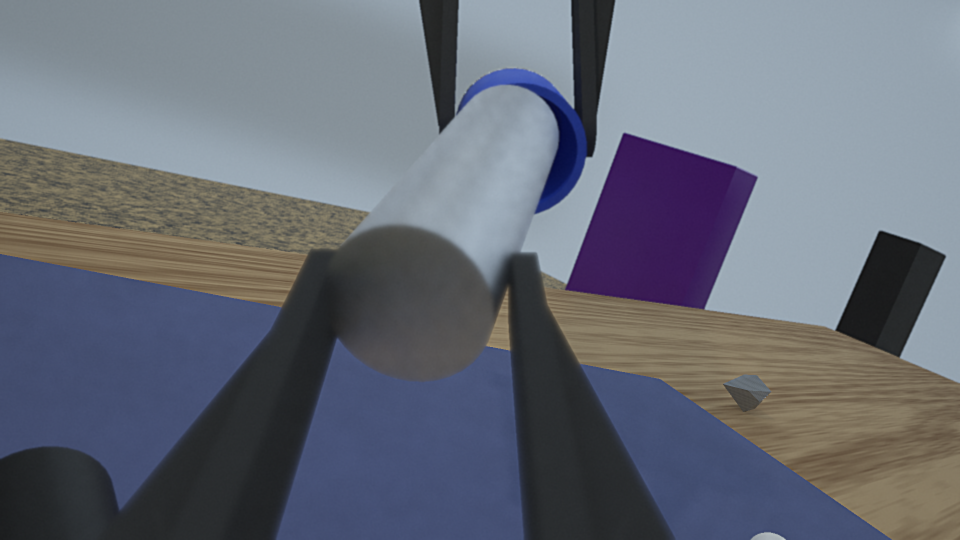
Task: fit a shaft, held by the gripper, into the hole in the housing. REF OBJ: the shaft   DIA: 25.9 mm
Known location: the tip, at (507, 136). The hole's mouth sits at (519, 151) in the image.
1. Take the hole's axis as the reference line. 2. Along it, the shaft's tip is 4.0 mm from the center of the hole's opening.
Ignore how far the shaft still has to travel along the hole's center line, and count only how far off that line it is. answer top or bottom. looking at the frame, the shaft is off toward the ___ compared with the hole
top
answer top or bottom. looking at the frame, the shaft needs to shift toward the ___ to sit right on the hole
bottom
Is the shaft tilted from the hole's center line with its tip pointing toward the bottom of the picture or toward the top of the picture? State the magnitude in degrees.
up, 5 degrees
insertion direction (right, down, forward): [-0.01, -0.34, 0.94]
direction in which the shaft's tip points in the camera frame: [0.19, -0.42, 0.89]
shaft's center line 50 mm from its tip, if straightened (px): (519, 183)
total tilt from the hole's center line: 13 degrees
